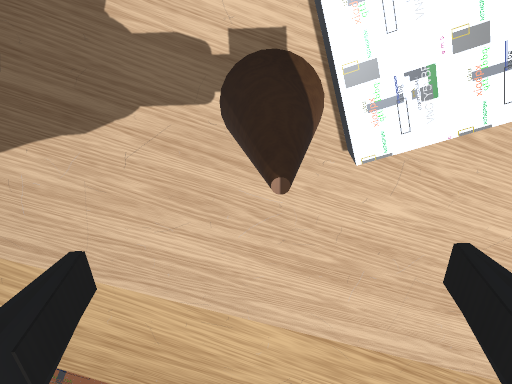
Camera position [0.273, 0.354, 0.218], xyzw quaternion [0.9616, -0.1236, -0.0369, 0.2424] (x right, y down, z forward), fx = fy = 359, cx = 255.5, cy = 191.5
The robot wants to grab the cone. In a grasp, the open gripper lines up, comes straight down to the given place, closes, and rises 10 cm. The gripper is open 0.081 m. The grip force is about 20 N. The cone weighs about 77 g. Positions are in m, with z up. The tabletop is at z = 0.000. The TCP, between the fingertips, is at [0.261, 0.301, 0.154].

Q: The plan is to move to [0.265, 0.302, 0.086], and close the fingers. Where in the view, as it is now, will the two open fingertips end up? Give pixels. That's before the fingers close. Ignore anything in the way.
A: [171, 152] and [377, 146]

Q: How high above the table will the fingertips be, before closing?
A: 0.086 m

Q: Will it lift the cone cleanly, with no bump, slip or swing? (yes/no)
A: yes

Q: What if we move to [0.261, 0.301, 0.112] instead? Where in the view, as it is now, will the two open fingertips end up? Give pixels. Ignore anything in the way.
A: [143, 186] and [388, 179]

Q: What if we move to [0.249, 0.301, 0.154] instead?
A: [41, 281] and [389, 274]

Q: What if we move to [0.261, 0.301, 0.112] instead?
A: [144, 185] and [388, 179]
